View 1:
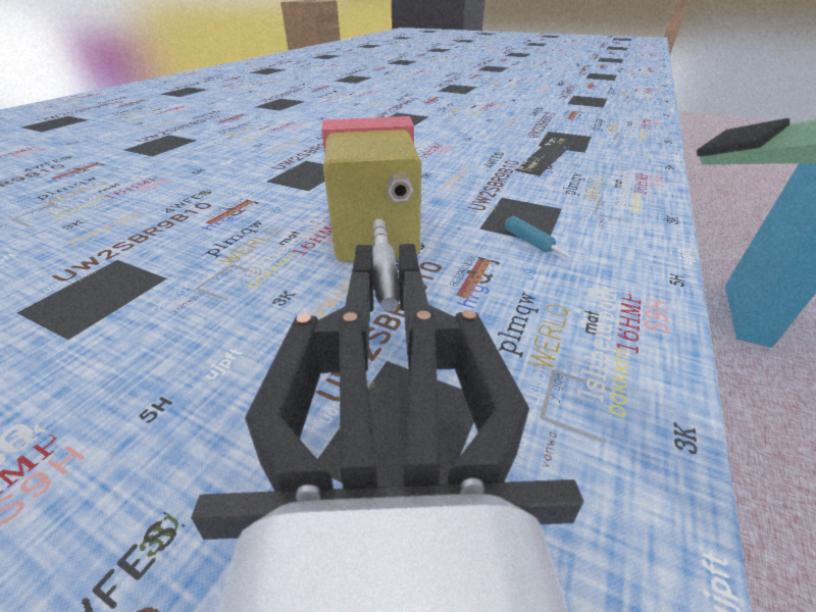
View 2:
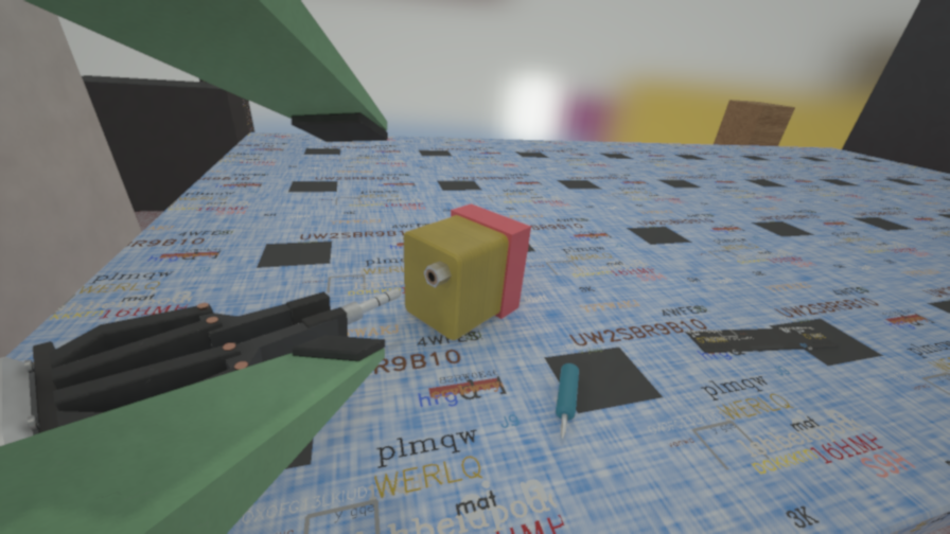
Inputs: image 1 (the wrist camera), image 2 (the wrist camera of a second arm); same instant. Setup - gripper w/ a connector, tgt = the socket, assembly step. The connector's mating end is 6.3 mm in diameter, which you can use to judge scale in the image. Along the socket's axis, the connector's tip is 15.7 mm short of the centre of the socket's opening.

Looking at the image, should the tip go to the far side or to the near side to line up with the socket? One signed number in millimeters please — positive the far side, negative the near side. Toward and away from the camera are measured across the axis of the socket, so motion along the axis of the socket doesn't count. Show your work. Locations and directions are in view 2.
View 2: tip at [398, 292], socket at [431, 276]
View 1: tip at [379, 223], socket at [400, 190]
Let g be the gap along the axis, d the offset away from view 2's camera, and s the offset downward in view 2
s ≈ 0.3 mm
In view 2 it looks 23.2 mm out along the axis: 0.81 g + 0.59 d = 23.2
In view 1 it looks -16.0 mm across the axis (right is positive): -0.9 d + 0.43 s = -16.0
Solving: g = 15.6 mm, d = 17.9 mm
Final answer: -17.9
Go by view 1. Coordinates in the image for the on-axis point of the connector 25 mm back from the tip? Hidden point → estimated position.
[382, 247]
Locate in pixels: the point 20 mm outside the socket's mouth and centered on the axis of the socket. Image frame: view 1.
[404, 206]
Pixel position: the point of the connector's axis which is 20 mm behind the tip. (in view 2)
[372, 303]
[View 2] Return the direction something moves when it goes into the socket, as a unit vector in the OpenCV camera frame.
[0.65, -0.34, 0.68]
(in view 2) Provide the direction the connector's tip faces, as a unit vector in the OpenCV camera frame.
[0.66, -0.33, 0.68]
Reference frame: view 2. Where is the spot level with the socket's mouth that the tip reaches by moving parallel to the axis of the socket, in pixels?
[417, 283]
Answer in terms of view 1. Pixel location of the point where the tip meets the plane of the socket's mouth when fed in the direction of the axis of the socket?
[377, 210]
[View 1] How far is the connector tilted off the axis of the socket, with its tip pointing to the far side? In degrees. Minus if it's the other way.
+1
